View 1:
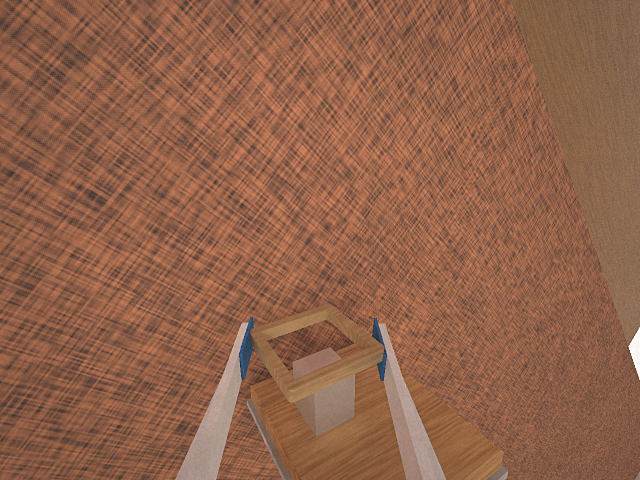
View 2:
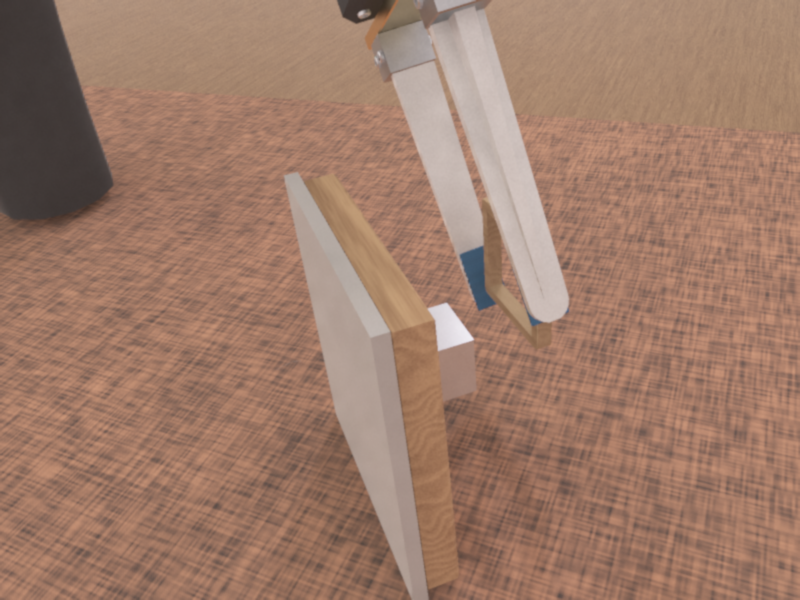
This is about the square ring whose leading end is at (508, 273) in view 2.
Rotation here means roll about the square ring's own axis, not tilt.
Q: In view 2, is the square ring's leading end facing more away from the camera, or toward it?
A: toward
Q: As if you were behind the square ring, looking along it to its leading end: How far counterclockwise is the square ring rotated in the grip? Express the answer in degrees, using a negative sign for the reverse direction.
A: 29.6
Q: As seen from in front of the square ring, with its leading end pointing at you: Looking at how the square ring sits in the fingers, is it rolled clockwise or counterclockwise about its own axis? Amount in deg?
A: clockwise, 29.6°
